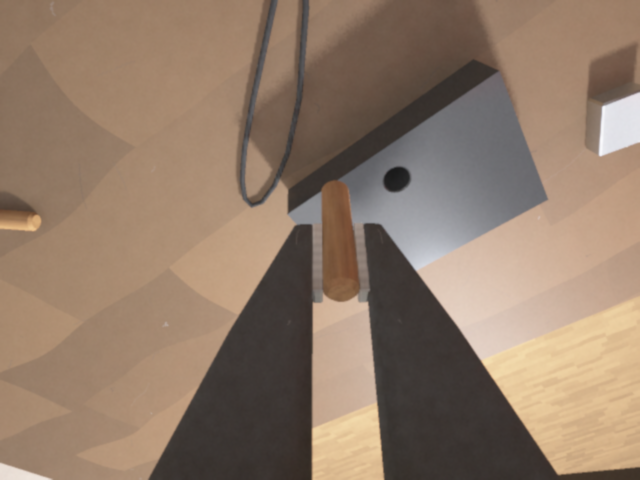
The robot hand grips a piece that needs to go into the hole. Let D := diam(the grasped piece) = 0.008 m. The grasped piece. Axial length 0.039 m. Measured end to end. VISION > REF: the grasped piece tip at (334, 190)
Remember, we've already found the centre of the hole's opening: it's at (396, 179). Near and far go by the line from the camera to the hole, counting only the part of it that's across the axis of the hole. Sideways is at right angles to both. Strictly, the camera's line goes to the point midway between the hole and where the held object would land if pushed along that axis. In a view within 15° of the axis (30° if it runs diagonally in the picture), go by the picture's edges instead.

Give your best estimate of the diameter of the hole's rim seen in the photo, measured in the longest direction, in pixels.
28
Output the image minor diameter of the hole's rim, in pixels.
23
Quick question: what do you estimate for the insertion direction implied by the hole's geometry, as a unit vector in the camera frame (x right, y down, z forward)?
[-0.06, -0.60, 0.80]
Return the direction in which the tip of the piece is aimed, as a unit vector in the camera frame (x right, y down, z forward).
[0.00, -0.68, 0.73]
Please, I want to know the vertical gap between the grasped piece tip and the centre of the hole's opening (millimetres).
25
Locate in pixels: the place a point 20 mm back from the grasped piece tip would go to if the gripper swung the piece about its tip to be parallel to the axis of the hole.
(342, 228)
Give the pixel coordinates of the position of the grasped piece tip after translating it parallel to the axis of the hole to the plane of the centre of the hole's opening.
(328, 155)
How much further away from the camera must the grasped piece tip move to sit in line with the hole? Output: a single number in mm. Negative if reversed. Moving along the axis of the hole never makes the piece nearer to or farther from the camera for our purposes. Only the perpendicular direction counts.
19
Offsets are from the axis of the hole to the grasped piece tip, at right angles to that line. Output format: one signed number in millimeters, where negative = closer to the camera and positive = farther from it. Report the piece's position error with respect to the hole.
-19
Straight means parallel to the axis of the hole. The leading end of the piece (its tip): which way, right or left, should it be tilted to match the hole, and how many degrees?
Left, 5°
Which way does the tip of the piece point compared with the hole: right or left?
Right
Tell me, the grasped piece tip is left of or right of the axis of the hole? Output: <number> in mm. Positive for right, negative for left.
-20
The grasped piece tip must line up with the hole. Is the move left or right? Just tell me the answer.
right
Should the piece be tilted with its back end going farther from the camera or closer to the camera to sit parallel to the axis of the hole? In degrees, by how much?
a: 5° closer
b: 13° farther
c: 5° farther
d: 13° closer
a
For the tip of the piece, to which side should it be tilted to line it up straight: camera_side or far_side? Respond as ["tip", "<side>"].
["tip", "far_side"]
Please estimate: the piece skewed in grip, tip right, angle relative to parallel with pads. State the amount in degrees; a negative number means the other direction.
0
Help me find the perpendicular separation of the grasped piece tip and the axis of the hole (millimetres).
27
